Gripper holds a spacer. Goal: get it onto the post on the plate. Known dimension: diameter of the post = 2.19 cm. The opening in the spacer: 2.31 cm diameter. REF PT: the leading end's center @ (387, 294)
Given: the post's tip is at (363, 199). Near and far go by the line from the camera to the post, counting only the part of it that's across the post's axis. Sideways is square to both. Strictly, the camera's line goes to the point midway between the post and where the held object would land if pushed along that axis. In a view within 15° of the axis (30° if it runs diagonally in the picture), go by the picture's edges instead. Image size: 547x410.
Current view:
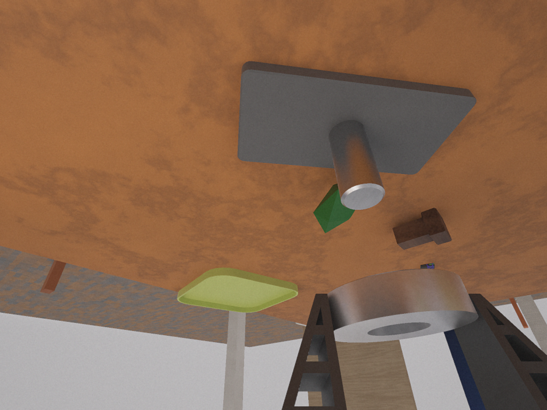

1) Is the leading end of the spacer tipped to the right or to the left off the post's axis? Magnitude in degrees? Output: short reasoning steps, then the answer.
Leading end at (387, 294)
10 mm back along its center line: (395, 319)
If it were straight, that would be at (394, 319)
The difference has a component of 1.0 px to the right
At about 2.74 px/mm, that's 1.0 / 2.74 = 0.4 mm
Its tail end leans asin(0.4 / 10) = 2° that way, so its leading end points to the left
So: left, 2 degrees
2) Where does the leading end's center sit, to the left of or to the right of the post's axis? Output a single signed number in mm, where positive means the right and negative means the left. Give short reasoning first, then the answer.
Leading end at (387, 294), post at (363, 199)
Gap along the axis ≈ 48.1 mm
Pushed straight on, it lands at (363, 199)
Its miss has a component of 0.2 px to the right
Scale that way ≈ 2.07 px/mm
Offset = 0.2 / 2.07 = 0.1 mm
So: 0.1
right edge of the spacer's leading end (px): (460, 281)
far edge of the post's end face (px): (365, 208)
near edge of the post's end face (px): (360, 188)
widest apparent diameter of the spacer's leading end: 140 px
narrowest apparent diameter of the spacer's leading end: 37 px
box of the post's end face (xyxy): [343, 187, 382, 209]
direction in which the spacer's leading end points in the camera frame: [-0.06, -0.82, 0.57]
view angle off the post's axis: 56 degrees
